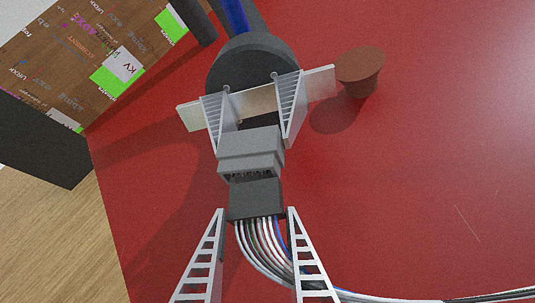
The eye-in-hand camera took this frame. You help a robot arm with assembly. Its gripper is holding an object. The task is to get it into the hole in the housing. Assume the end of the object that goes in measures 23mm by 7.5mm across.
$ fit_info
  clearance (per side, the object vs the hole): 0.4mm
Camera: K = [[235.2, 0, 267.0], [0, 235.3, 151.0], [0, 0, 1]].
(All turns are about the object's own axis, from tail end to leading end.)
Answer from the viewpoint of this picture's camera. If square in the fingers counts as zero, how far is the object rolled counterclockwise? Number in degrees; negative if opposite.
16.8
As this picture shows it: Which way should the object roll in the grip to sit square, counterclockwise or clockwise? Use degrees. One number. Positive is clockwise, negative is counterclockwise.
16.8
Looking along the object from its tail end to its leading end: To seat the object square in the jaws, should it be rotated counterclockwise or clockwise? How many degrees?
clockwise, 16.8 deg
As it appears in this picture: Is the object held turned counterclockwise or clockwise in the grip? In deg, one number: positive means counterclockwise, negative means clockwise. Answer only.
16.8
